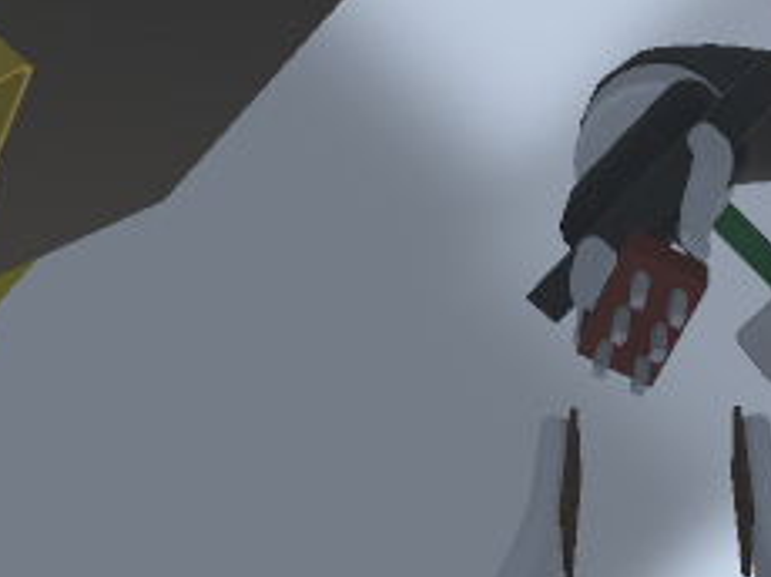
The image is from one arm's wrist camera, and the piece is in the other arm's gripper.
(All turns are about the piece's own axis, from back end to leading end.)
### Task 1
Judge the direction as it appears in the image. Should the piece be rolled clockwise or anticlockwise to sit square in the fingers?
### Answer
Clockwise
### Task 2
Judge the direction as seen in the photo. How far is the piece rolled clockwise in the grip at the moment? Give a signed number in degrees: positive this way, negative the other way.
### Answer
-17.3
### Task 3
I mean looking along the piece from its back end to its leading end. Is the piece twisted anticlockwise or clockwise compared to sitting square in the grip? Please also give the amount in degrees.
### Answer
17.3 degrees clockwise
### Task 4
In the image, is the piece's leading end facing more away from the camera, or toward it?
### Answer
Toward
